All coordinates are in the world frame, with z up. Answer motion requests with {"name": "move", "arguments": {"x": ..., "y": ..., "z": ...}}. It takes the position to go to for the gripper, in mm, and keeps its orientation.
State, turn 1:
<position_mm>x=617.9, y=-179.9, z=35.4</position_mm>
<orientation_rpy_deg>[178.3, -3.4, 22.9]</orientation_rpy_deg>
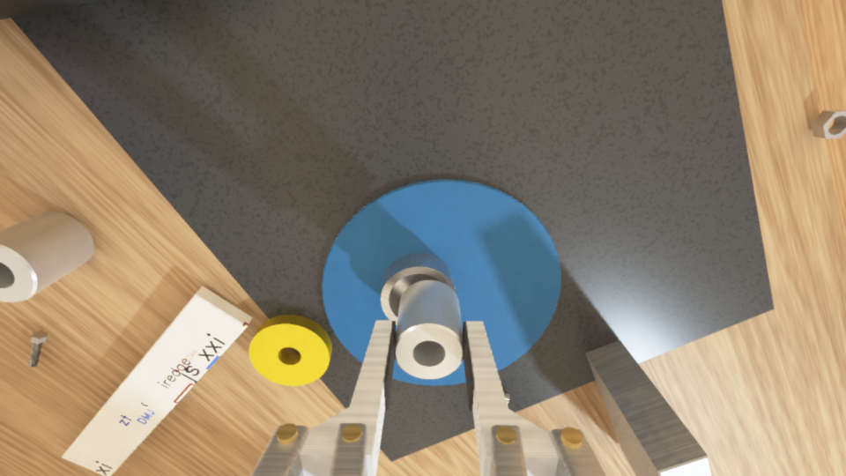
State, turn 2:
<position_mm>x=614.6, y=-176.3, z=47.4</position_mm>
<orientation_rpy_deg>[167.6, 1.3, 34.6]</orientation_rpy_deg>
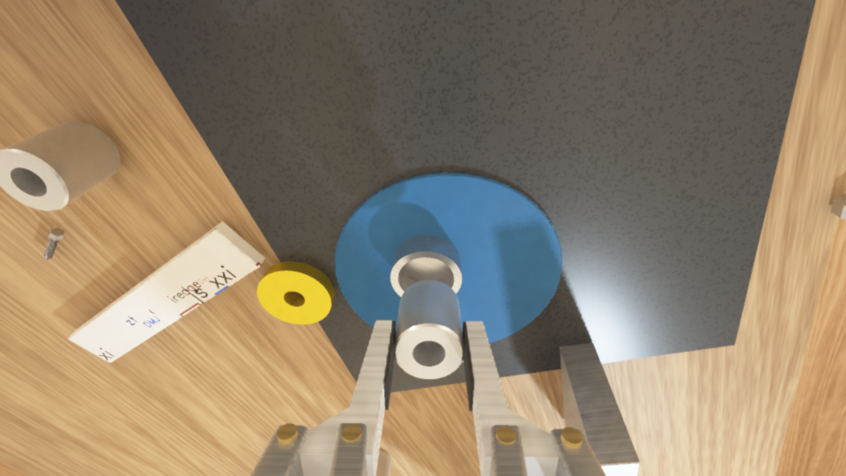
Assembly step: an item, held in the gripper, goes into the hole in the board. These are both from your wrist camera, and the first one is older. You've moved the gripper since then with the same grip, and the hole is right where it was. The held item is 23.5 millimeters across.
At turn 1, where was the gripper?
x=617.9, y=-179.9, z=35.4

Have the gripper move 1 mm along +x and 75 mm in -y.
{"name": "move", "arguments": {"x": 615.6, "y": -251.3, "z": 47.4}}

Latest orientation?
[167.6, 1.3, 34.6]
